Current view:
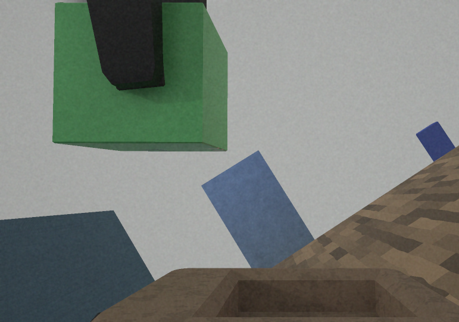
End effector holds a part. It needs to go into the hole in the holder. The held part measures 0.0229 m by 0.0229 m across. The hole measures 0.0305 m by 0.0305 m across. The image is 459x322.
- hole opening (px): [311, 286]
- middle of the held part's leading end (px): [155, 147]
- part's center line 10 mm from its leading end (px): [155, 94]
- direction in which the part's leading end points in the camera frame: [0.00, 1.00, -0.03]
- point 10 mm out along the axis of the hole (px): [311, 230]
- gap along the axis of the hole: 25.2 mm
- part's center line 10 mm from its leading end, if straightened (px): [157, 95]
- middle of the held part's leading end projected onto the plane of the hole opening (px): [148, 289]

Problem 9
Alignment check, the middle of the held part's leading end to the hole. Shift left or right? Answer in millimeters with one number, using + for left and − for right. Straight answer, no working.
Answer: -28.8

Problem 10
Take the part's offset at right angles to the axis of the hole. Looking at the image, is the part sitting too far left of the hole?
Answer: Yes

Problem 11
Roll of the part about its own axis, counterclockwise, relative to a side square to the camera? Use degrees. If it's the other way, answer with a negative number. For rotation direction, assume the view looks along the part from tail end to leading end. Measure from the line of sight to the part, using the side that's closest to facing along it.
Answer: -20

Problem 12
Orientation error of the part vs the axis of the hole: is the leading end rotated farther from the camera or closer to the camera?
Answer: farther

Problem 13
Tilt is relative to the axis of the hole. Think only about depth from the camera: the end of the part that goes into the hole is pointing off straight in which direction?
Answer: Away from the camera

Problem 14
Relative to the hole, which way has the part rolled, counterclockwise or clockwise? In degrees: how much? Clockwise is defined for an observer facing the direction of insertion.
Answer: 0°
